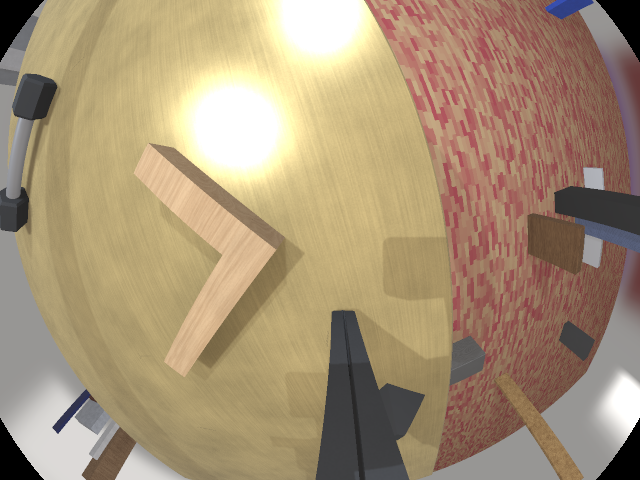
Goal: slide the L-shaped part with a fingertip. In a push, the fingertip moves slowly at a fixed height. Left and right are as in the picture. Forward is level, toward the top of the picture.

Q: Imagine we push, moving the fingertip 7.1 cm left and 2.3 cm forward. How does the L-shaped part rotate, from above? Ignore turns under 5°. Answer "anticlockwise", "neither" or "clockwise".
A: neither

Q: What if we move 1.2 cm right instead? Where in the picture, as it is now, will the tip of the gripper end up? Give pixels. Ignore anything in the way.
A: (364, 312)
